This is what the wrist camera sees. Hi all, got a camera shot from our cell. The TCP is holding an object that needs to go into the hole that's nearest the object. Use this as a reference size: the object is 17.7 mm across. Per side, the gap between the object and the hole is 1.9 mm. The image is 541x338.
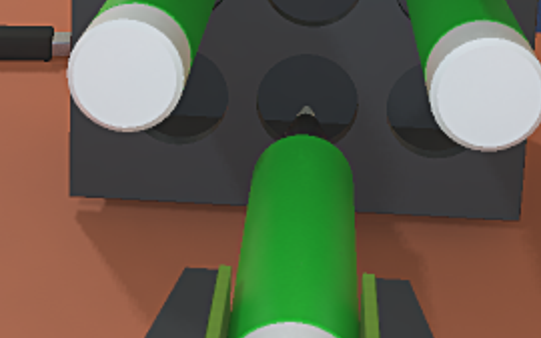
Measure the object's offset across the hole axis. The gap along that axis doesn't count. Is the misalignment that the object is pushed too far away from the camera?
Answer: No

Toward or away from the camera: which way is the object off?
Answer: Toward the camera
